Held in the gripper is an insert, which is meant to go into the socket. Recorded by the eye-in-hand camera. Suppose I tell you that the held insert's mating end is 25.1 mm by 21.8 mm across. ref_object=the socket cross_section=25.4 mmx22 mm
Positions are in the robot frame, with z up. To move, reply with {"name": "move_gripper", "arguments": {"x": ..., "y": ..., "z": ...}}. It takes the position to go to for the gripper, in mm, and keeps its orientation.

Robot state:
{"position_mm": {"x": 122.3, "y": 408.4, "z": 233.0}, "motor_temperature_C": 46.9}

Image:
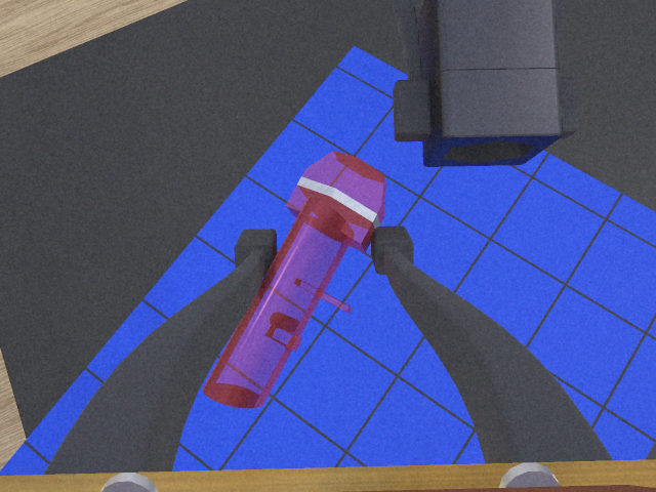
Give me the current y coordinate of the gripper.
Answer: 408.4 mm
